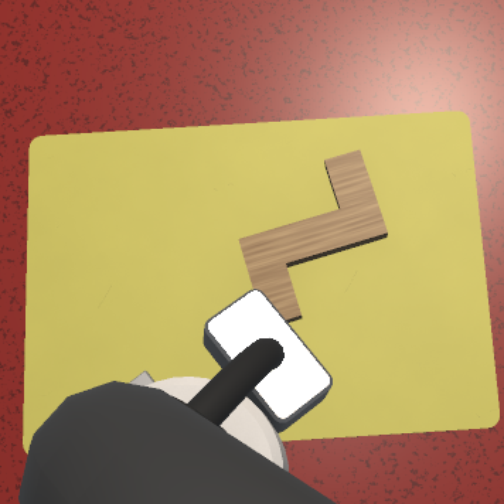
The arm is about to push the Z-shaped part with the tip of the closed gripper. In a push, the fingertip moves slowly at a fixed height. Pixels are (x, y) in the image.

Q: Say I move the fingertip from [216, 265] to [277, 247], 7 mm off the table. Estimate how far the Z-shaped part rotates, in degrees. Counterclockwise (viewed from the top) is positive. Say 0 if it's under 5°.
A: 0
